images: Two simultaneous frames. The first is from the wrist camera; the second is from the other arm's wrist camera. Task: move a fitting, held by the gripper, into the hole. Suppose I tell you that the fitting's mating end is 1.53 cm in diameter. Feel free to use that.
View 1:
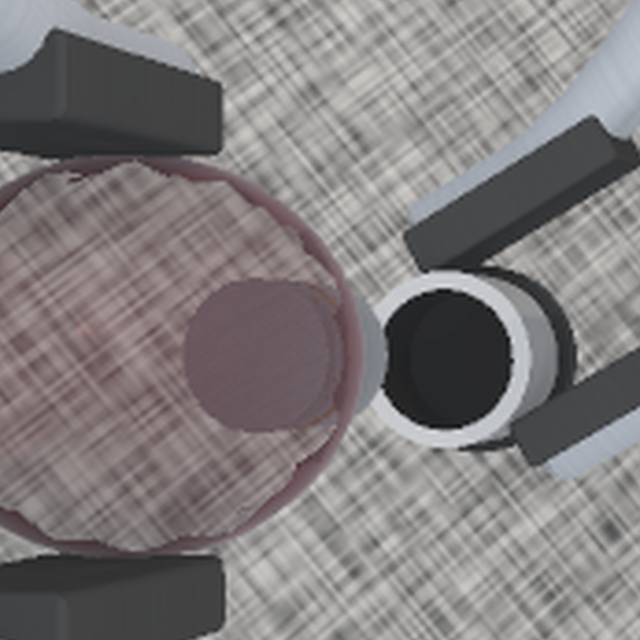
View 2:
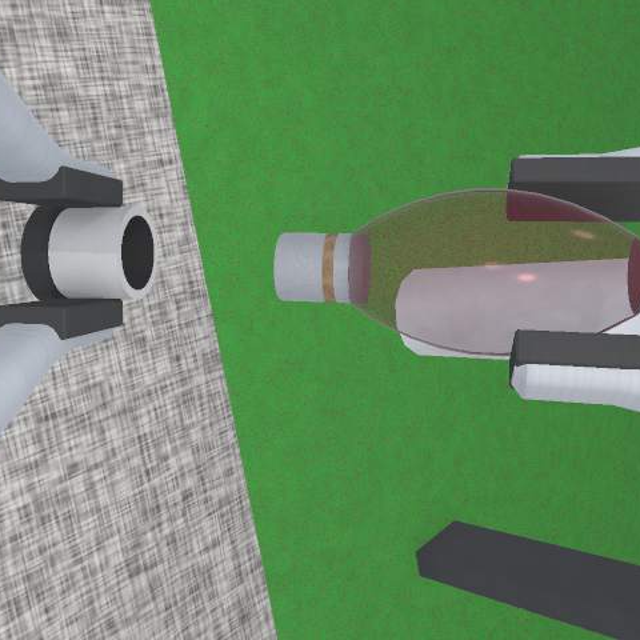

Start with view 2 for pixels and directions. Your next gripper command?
Move the fitting 3 mm up in the image and 4 mm towards the camera. Then guide it straight in.
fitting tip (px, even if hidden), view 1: [322, 355]
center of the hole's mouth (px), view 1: [444, 359]
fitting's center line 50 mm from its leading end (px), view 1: [116, 356]
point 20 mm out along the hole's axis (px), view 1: [400, 360]
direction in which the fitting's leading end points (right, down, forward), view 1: [0.22, 0.01, 0.98]
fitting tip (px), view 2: [281, 266]
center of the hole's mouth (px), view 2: [138, 252]
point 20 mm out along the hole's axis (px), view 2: [219, 252]
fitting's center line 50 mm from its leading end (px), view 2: [517, 272]
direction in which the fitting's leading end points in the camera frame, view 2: [-0.97, -0.02, 0.26]
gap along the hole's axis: 33 mm
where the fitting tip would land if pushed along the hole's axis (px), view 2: [146, 266]
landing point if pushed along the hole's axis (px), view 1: [404, 353]
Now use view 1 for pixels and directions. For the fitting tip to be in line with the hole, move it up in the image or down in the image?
down
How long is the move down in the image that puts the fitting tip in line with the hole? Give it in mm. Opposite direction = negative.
1
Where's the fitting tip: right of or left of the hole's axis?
left
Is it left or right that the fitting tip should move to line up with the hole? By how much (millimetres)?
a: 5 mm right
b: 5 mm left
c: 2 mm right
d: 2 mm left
a
